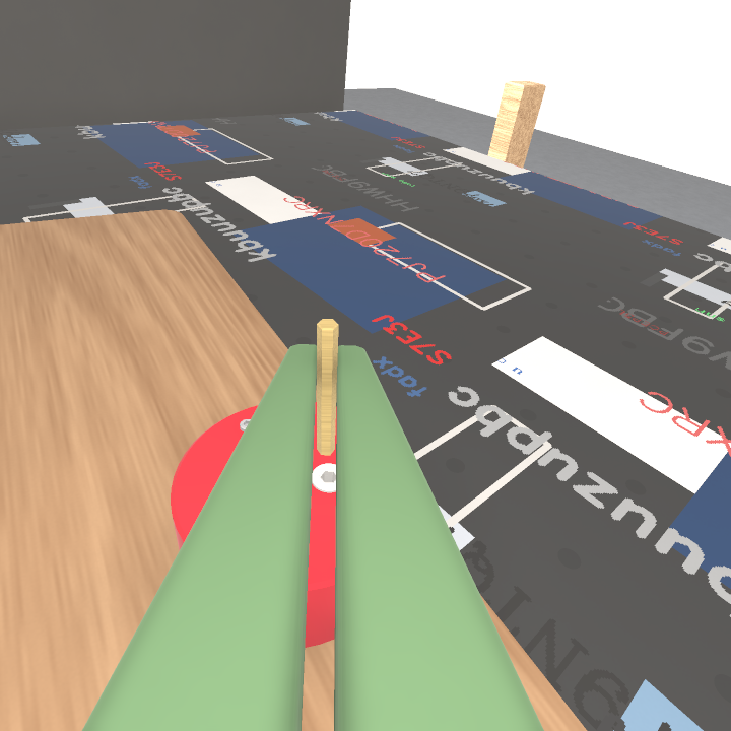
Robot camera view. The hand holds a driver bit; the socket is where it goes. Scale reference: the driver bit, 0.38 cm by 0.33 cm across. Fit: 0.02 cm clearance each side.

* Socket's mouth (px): (329, 475)
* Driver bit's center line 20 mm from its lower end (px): (326, 379)
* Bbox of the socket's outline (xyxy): [321, 470, 336, 481]
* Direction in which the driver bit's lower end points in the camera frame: [-0.06, 0.77, 0.63]
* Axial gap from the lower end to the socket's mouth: 19.8 mm
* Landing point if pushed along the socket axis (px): (321, 507)
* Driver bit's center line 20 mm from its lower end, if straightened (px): (331, 376)
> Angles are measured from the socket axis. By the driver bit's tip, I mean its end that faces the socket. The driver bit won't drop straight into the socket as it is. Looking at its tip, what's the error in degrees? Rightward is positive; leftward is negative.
+3°
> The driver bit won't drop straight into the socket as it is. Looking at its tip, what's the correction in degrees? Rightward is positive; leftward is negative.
-3°
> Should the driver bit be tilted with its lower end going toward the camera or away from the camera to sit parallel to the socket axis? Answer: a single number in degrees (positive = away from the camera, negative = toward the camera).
-3
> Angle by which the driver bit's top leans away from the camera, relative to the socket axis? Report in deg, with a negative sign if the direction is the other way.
-3
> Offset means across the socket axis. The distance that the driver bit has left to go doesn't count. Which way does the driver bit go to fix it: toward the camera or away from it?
Away from the camera, 9.9 mm.
